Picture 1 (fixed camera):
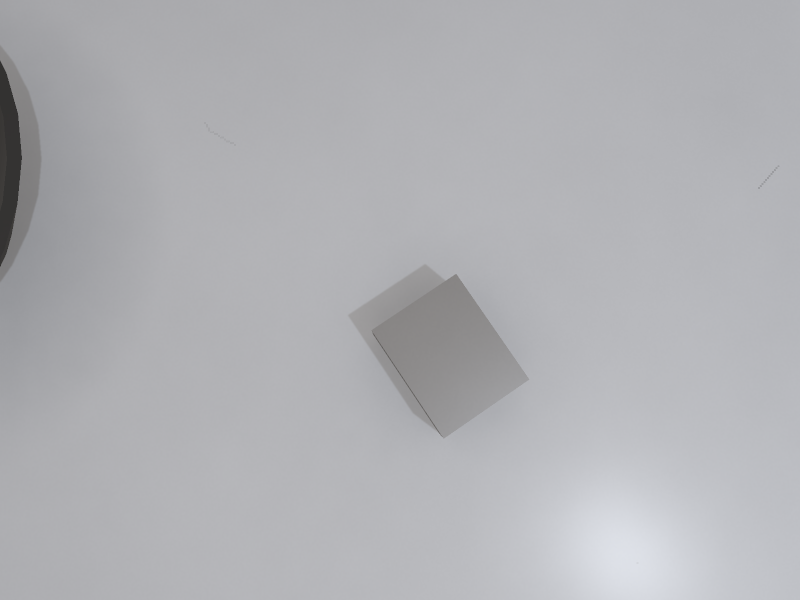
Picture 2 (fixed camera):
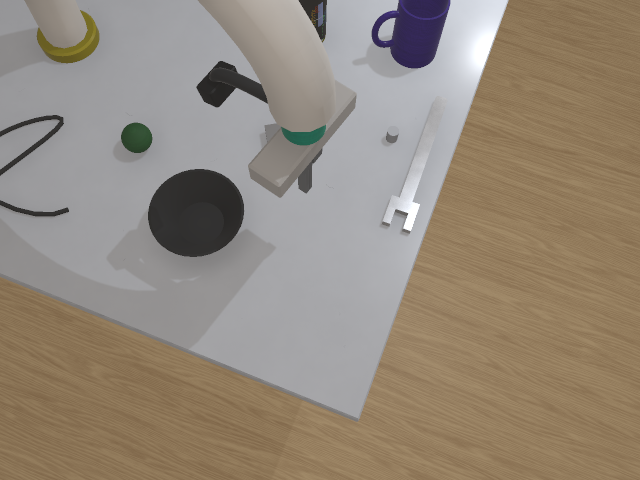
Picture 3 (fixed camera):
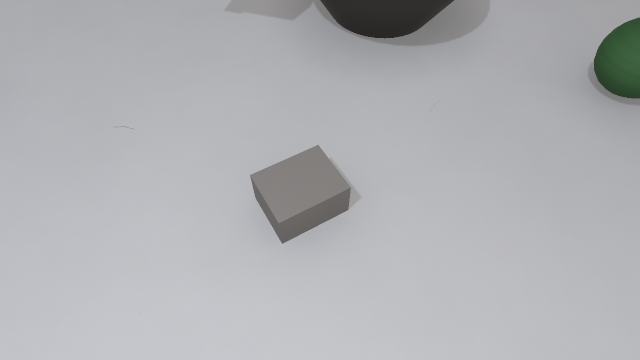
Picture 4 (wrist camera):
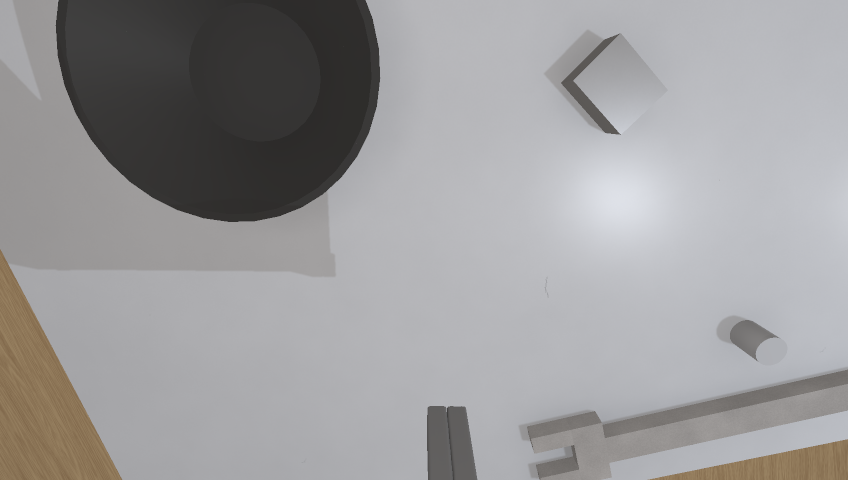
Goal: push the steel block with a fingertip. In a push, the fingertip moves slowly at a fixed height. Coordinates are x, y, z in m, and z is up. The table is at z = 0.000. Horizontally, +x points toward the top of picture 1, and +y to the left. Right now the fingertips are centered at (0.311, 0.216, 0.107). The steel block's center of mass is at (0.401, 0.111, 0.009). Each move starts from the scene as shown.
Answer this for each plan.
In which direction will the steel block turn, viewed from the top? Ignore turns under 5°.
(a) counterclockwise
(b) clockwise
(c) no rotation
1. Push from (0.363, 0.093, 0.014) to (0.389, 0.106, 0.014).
c
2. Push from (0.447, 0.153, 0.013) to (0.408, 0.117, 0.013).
c
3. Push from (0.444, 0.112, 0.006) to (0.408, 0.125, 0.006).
a
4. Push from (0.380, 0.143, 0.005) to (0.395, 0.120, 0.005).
c
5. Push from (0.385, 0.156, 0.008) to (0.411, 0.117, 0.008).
b
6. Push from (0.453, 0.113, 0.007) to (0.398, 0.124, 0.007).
a
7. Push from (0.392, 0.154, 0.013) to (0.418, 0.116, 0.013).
b
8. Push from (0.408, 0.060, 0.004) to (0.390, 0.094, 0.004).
b
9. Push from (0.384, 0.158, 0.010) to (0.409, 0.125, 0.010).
b
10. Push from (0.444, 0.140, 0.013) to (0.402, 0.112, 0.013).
c
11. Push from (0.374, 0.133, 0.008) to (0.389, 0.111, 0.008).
a
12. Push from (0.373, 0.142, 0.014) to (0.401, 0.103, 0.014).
a
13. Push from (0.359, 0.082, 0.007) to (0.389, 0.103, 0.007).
c
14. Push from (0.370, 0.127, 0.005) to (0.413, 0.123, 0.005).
b
